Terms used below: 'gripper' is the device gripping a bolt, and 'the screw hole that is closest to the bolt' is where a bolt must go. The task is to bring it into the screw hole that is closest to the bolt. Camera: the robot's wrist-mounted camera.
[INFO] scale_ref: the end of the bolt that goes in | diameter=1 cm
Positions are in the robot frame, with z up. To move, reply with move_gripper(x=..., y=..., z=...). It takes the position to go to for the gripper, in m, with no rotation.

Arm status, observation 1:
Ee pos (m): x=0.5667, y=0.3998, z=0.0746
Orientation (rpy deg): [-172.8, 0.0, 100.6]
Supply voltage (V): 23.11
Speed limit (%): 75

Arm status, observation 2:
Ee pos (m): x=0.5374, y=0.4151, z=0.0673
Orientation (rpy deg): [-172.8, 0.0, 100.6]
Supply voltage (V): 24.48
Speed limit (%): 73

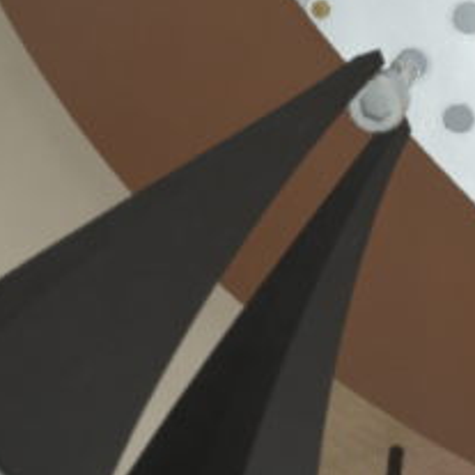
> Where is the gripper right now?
x=0.5374, y=0.4151, z=0.0673
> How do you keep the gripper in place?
move_gripper(x=0.5374, y=0.4151, z=0.0673)
